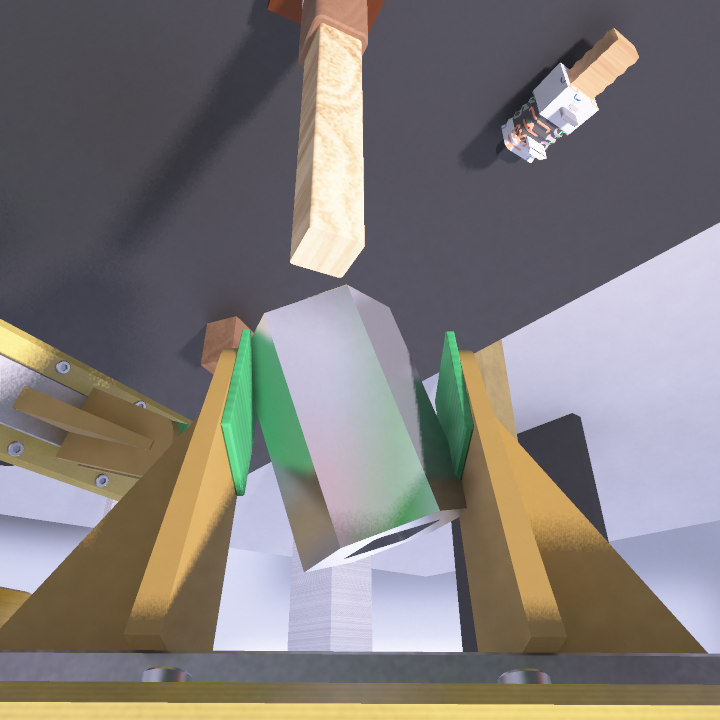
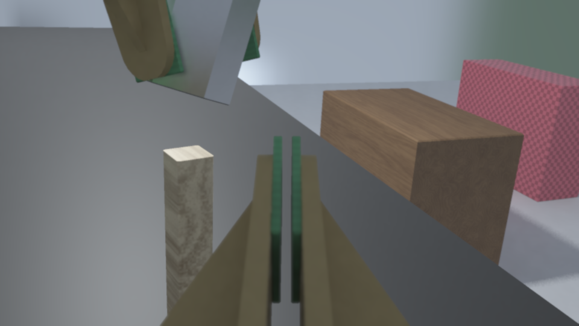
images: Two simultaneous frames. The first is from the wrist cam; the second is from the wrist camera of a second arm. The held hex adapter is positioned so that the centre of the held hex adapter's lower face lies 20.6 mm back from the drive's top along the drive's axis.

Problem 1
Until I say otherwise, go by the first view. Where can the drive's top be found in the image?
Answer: (326, 253)
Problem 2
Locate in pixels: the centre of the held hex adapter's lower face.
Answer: (315, 331)
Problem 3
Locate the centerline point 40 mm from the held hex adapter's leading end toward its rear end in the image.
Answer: (388, 531)
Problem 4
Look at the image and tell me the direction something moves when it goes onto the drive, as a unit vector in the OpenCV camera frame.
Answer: [0.00, -0.86, 0.51]
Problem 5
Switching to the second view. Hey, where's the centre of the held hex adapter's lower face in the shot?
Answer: (182, 91)
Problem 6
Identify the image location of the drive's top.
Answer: (188, 153)
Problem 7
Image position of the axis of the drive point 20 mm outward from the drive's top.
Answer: (187, 92)
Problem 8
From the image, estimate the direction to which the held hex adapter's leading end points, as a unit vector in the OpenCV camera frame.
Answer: [-0.29, 0.95, 0.08]
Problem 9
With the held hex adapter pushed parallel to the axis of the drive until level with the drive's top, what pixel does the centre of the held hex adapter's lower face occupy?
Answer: (182, 153)
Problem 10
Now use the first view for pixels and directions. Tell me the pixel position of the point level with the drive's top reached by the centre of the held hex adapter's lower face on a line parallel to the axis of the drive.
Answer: (318, 251)
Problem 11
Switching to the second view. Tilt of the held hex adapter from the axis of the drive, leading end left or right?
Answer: Left
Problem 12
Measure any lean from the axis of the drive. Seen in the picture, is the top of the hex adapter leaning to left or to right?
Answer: right
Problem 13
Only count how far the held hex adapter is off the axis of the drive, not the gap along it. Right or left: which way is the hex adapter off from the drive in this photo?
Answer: It's off to the left.
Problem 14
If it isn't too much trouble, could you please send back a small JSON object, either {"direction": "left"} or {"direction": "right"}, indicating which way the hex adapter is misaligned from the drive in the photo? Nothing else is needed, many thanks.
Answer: {"direction": "left"}
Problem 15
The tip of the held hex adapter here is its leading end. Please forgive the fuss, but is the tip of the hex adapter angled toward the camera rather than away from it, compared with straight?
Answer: Yes
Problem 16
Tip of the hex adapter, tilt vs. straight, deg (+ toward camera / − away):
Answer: 12°
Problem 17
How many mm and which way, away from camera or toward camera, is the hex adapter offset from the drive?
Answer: 1 mm toward the camera.
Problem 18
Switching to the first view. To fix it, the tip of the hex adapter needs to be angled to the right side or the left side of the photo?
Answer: It needs to be angled to the right side.
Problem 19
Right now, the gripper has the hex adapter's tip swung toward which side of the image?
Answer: Left
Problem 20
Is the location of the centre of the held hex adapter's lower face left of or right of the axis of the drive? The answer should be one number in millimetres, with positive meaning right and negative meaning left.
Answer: -2
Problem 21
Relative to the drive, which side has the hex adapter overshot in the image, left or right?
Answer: Left
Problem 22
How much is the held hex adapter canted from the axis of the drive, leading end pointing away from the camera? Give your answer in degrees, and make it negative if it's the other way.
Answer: -4
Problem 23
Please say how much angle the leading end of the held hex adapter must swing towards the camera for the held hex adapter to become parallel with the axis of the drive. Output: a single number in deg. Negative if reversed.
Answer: -4
